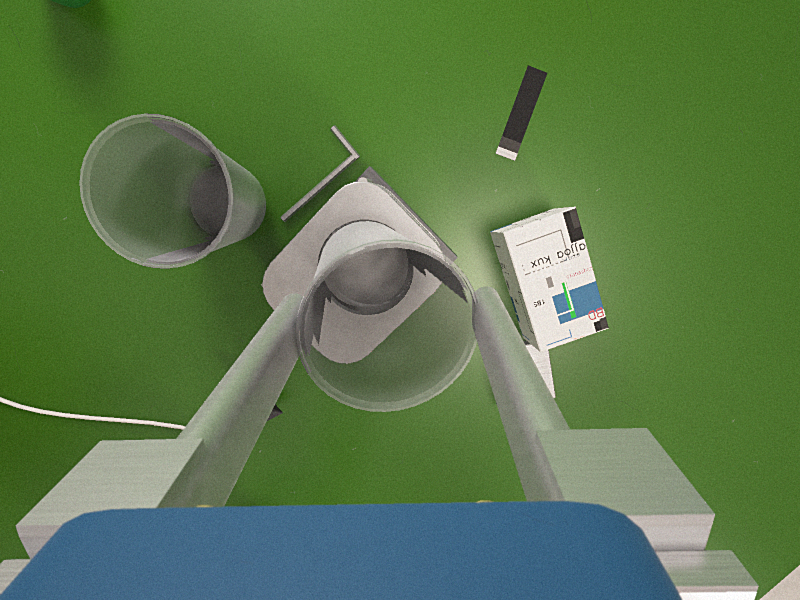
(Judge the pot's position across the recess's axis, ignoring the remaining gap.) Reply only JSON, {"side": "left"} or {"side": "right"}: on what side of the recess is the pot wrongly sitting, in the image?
{"side": "right"}
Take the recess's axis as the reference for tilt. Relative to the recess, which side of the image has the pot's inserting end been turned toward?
Left
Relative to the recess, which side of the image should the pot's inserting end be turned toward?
Right
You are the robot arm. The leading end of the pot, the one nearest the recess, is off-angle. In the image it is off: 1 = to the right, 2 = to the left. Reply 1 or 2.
2
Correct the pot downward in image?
Yes
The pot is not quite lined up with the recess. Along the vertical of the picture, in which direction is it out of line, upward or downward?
Upward
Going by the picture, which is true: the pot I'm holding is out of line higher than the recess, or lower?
higher
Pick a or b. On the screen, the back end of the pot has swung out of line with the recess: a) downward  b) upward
a
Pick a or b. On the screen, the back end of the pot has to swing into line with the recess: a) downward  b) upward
b
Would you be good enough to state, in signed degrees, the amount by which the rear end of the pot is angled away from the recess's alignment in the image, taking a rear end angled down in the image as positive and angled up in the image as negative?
+7°
